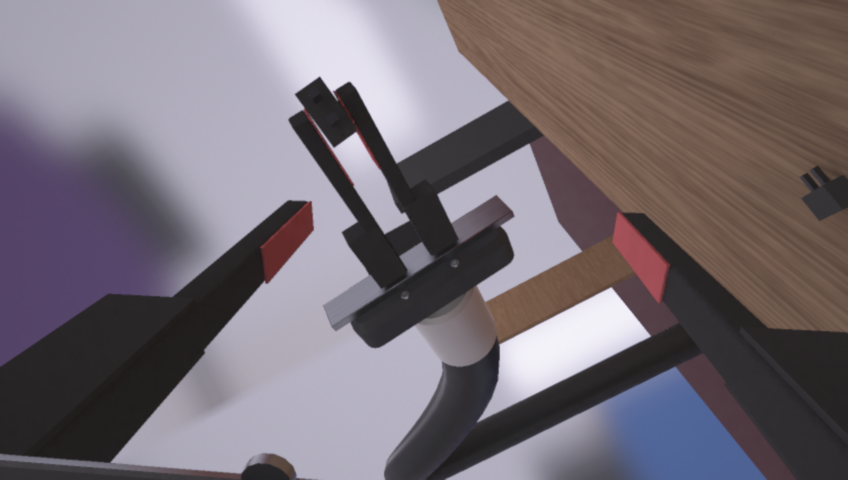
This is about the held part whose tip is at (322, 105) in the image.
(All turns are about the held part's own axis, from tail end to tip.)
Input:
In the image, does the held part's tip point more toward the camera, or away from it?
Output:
toward
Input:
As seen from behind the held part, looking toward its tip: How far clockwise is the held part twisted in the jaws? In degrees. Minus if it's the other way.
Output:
3.8
